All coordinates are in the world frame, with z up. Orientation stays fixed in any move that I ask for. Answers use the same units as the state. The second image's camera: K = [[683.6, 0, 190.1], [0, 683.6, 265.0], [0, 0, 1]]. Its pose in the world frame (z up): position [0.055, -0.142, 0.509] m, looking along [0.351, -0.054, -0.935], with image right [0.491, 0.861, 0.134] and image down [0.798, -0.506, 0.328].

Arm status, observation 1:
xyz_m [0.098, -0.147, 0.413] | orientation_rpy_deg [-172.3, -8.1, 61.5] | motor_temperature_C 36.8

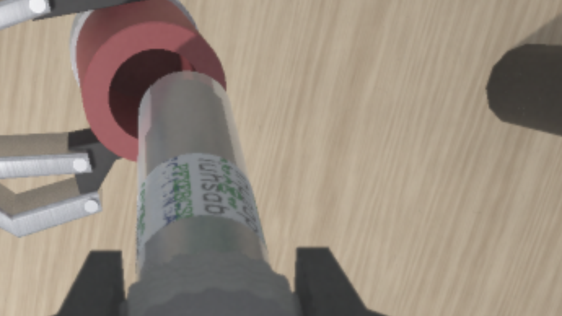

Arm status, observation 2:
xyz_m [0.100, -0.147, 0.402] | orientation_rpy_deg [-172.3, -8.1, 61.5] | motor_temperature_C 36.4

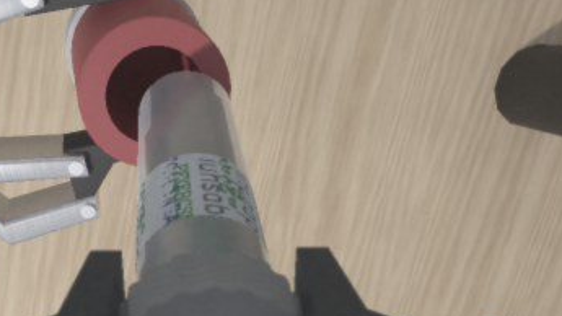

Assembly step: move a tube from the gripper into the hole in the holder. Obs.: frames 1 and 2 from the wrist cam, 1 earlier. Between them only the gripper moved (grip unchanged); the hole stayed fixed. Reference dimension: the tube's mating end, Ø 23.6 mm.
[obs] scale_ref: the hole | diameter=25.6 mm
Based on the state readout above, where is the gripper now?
[0.100, -0.147, 0.402]
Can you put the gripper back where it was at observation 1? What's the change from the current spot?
[-0.002, 0.000, 0.011]
